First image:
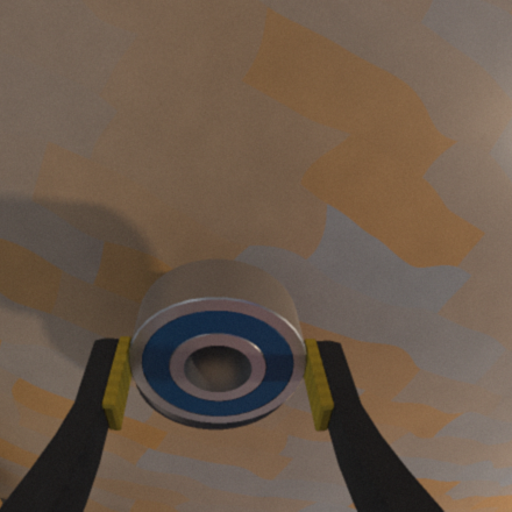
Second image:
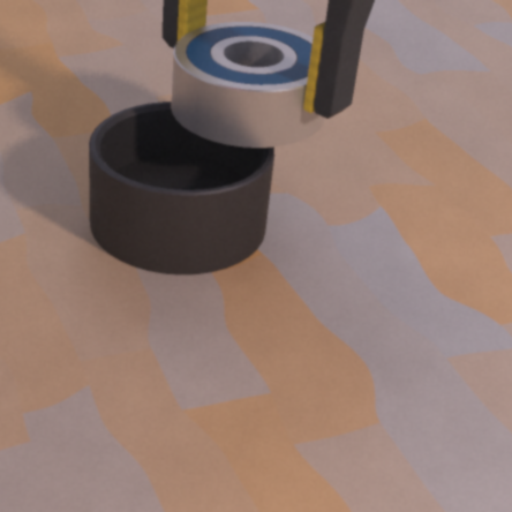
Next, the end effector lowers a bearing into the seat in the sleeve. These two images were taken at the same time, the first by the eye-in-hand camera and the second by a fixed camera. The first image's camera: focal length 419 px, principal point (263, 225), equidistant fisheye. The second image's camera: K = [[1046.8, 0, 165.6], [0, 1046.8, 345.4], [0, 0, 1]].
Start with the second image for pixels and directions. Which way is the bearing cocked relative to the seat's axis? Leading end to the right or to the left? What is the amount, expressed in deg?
0 degrees

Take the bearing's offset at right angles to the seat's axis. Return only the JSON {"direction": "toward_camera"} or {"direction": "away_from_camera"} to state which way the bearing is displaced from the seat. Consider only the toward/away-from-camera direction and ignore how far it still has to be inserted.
{"direction": "away_from_camera"}

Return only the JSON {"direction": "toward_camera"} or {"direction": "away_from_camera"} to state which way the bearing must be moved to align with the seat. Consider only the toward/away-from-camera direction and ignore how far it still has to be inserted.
{"direction": "toward_camera"}
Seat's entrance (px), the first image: (213, 384)
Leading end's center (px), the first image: (217, 327)
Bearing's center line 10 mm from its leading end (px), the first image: (217, 359)
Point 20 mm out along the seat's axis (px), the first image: (214, 451)
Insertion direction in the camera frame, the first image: [-0.09, -0.44, 0.90]
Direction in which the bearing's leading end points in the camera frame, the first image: [-0.09, -0.44, 0.90]
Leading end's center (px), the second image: (248, 108)
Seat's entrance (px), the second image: (182, 143)
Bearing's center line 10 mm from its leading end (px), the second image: (252, 66)
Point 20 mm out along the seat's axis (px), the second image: (186, 55)
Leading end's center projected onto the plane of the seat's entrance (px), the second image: (247, 115)
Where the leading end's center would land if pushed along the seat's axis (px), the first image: (217, 322)
